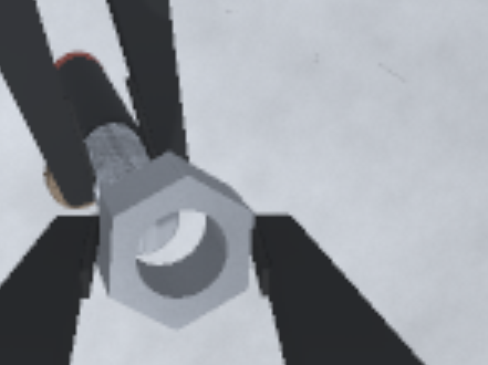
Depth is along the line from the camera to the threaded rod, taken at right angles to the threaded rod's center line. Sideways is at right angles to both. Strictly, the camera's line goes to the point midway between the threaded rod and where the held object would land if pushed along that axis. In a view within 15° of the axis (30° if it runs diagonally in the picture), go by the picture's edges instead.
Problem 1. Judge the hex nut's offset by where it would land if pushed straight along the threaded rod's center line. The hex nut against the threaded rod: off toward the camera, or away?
toward the camera
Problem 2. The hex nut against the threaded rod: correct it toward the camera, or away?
away
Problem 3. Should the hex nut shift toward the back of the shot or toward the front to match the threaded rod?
Toward the back
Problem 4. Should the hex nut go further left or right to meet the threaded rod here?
left
